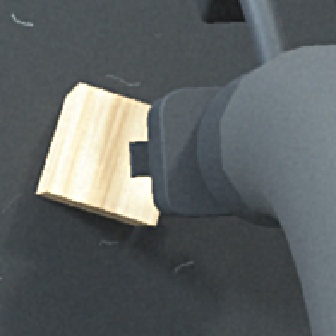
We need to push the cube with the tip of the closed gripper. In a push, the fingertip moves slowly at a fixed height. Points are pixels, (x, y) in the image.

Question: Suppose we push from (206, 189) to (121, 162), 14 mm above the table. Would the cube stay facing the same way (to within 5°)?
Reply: Yes
